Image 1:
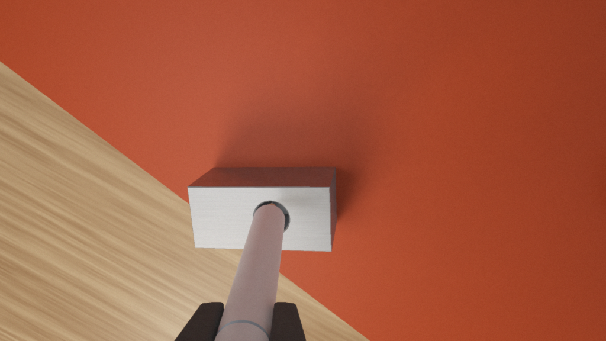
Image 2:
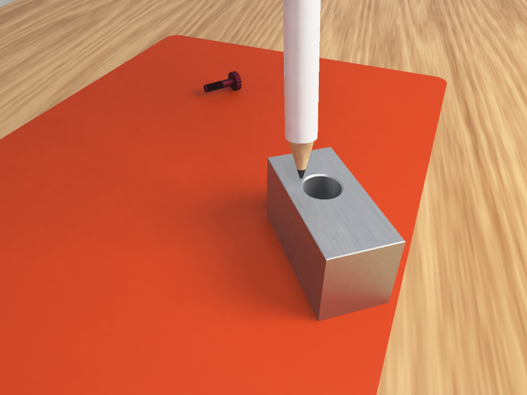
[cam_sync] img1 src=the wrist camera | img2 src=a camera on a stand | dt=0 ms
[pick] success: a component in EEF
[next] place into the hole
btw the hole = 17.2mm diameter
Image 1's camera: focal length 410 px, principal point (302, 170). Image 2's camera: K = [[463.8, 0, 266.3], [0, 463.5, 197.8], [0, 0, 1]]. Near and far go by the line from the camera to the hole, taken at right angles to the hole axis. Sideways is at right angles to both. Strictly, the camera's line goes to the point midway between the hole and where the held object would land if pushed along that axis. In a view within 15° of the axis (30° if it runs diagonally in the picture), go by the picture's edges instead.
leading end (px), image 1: (272, 203)
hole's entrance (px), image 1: (271, 218)
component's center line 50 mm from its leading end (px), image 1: (262, 252)
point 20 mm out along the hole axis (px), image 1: (261, 235)
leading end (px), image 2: (301, 177)
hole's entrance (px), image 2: (322, 186)
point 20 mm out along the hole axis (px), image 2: (326, 147)
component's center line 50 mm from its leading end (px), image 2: (301, 60)
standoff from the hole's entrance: 5.0 mm
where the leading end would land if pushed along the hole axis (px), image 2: (300, 187)
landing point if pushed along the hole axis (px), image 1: (274, 200)
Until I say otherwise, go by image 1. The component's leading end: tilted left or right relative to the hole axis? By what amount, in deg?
left, 7.0°
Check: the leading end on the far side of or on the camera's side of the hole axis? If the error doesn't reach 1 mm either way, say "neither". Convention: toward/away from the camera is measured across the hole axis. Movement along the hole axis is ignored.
camera's side
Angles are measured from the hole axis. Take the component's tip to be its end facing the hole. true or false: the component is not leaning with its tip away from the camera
false
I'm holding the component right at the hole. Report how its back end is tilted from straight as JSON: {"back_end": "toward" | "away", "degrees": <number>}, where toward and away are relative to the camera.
{"back_end": "toward", "degrees": 4.7}
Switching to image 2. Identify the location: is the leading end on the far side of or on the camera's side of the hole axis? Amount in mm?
camera's side, 1.9 mm
